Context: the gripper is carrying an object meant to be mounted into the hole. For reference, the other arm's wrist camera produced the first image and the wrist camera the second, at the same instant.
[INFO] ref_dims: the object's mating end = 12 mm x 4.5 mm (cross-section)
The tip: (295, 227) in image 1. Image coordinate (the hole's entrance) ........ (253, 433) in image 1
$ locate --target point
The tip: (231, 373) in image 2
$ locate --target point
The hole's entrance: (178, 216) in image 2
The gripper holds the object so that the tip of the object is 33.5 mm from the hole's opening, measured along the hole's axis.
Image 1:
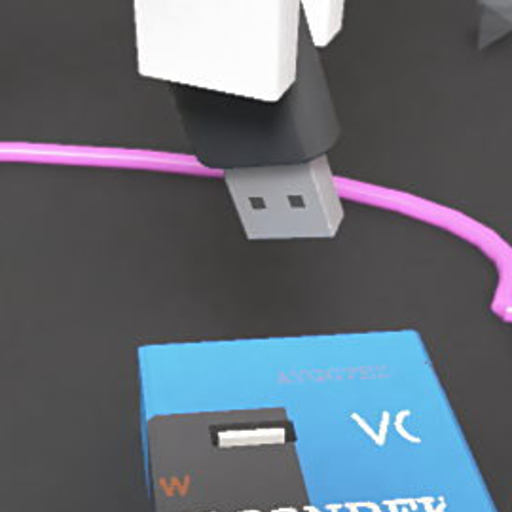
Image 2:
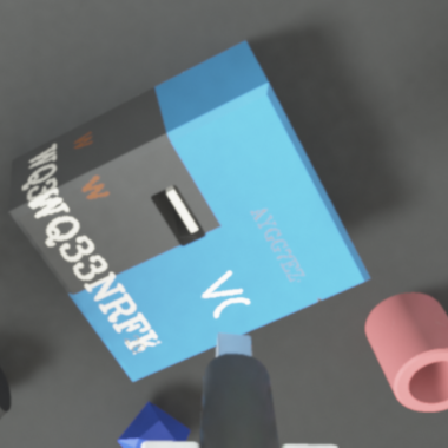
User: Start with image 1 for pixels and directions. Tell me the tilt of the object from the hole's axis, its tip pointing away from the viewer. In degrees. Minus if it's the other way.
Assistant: 5.0

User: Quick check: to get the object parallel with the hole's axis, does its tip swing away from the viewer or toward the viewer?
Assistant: Toward

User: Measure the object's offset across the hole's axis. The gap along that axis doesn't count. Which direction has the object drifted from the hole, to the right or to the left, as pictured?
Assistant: It has drifted to the right.

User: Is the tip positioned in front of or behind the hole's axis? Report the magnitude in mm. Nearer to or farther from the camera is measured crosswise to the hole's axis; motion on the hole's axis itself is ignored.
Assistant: 2 mm behind

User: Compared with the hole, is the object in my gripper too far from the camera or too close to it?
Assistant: It's too far from the camera.

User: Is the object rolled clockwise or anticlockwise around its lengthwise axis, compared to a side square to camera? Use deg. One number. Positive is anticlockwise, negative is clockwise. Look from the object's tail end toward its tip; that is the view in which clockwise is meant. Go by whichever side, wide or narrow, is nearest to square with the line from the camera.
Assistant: -31.0

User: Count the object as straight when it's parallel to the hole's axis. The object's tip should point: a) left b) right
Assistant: a

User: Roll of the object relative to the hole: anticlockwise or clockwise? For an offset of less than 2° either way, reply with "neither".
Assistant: Clockwise

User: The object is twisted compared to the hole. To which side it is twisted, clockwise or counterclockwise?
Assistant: Clockwise
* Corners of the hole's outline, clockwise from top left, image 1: (208, 424), (292, 419), (298, 441), (212, 447)
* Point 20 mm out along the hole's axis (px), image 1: (259, 320)
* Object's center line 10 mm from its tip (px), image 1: (272, 161)
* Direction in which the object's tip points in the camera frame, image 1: [0.33, 0.68, 0.65]
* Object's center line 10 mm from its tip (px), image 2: (233, 410)
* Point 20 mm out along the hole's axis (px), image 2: (197, 292)
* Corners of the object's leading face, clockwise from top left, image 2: (217, 331), (250, 335), (244, 415), (212, 411)
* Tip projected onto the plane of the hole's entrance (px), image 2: (193, 231)
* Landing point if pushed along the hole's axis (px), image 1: (280, 427)

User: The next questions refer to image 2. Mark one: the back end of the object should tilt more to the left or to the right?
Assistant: right

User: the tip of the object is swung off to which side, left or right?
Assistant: right
